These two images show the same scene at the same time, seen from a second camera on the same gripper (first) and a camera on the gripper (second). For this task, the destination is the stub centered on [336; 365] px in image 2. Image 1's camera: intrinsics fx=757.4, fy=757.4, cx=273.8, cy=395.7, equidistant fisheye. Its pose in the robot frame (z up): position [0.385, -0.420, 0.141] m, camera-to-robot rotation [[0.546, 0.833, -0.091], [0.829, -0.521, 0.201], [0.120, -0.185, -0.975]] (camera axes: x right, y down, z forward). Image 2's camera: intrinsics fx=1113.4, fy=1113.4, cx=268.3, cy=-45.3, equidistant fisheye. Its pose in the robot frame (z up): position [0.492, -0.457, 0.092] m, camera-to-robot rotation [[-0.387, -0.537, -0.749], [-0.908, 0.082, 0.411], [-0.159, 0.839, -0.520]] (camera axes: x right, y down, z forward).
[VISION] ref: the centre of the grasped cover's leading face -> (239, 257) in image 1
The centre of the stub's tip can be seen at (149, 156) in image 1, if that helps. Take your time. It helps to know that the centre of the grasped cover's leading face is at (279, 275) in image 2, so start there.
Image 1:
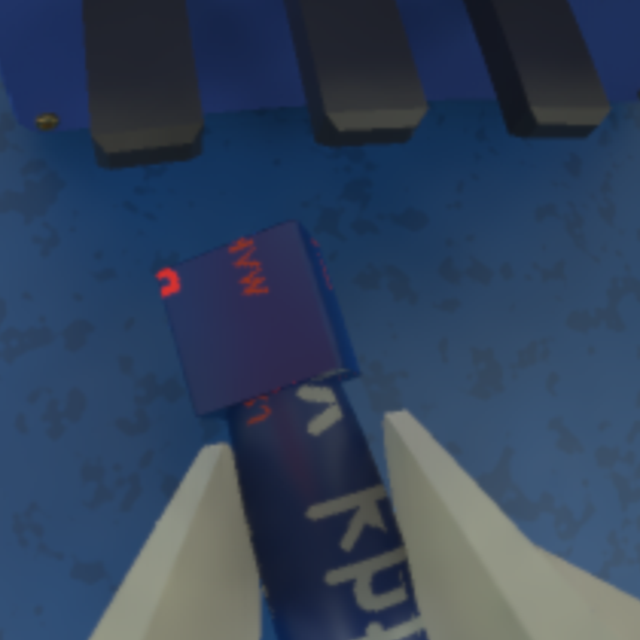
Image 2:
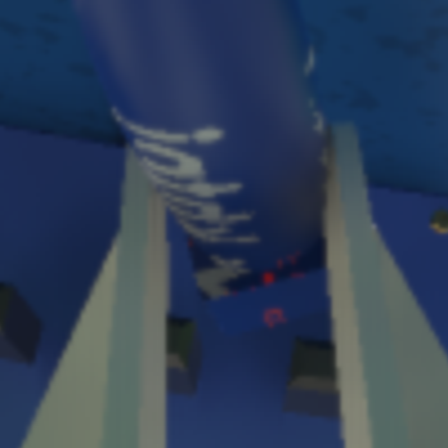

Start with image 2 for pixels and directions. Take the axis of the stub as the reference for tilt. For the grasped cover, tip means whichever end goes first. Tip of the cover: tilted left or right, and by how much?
Right by 7°

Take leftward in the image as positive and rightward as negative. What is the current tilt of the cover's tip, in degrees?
-7°

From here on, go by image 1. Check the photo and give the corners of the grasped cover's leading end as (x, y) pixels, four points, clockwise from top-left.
(152, 272), (296, 216), (320, 244), (192, 292)

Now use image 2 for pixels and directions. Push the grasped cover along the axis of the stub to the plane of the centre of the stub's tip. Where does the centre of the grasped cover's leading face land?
(278, 294)

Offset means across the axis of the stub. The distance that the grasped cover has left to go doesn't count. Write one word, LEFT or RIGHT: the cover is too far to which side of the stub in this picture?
LEFT

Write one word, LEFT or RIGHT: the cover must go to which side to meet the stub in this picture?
RIGHT

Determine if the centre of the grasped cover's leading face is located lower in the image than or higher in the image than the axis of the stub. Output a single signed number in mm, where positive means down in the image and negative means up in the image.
-10.5

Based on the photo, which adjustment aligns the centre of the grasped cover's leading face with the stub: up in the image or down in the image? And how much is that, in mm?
10.5 mm down

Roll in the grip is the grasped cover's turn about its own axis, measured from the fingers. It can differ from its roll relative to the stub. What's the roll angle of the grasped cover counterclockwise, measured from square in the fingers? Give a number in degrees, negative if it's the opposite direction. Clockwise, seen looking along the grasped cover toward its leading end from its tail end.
12

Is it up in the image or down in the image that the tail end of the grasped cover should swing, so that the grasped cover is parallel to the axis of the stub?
Down

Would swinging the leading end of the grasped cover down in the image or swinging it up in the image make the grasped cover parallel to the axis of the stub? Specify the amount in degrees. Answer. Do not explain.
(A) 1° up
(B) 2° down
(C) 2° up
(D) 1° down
C

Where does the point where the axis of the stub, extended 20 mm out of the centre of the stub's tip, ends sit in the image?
(348, 336)

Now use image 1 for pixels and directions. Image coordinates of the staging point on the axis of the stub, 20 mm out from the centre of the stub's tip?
(170, 317)

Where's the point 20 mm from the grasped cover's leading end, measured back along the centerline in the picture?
(285, 410)

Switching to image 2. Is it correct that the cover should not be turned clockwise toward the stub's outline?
No

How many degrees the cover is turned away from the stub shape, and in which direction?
24° counterclockwise

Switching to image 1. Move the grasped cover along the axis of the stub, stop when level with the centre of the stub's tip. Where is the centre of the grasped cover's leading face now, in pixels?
(227, 181)

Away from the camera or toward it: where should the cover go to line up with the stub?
Toward it
